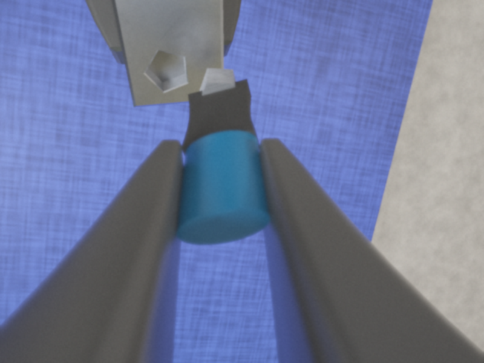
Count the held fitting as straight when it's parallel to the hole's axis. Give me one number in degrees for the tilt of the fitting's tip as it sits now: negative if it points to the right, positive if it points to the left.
-9°
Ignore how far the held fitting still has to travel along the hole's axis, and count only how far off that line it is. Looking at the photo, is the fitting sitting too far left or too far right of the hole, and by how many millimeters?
Too far right, 14 mm
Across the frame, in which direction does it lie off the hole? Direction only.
right
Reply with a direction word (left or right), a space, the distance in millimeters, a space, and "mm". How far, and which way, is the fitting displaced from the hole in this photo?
right 14 mm
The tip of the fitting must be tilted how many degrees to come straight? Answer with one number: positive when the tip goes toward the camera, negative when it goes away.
+2°
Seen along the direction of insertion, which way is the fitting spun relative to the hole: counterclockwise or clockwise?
It's spun counterclockwise.
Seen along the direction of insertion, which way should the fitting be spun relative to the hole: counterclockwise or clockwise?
It should be spun clockwise.
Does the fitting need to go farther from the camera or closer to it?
Closer to the camera, by 3 mm.
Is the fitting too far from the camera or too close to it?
Too far from the camera, by 3 mm.
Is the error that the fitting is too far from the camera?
Yes
